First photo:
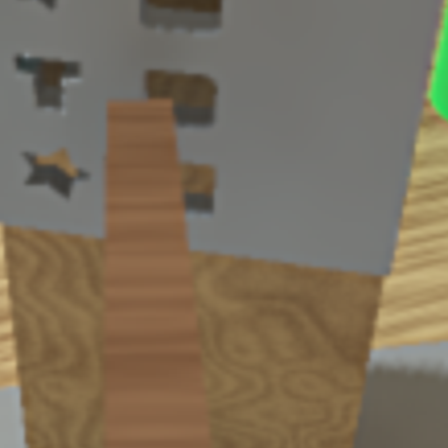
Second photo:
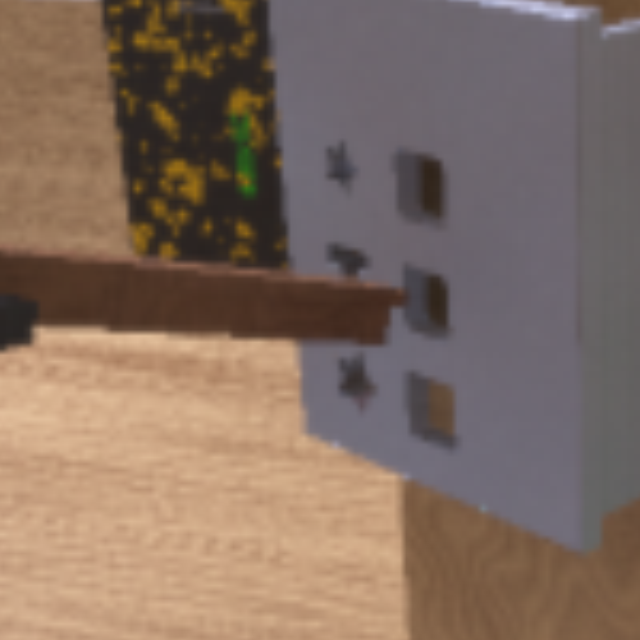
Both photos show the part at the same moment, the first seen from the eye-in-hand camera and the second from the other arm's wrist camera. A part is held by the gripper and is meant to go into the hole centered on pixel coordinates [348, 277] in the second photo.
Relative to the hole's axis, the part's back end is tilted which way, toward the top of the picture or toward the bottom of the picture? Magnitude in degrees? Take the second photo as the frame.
Up, 13°
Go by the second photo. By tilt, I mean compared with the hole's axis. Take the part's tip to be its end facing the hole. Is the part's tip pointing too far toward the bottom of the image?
Yes
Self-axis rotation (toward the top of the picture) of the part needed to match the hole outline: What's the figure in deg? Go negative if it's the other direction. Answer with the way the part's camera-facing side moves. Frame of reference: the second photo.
-2
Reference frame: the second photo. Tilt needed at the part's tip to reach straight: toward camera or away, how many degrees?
Toward, 18°
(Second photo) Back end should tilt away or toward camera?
away
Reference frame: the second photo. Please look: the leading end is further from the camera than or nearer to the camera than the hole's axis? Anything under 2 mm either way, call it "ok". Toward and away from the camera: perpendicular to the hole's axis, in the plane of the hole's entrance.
Nearer
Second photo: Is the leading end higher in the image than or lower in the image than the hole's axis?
Lower
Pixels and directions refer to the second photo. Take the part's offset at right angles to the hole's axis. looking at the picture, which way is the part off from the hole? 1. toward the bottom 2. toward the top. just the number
1
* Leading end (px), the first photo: [139, 129]
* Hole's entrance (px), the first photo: [48, 85]
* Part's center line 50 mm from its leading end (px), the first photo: [150, 345]
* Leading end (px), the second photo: [381, 314]
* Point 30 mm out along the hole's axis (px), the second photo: [189, 324]
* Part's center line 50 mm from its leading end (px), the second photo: [143, 296]
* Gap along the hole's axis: 5 mm
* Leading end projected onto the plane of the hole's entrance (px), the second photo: [406, 306]
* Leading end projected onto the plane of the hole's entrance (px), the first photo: [145, 104]
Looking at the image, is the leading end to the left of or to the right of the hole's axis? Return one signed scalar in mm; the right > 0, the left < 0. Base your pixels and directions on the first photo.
+14
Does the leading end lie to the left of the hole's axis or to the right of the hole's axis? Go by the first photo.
Right
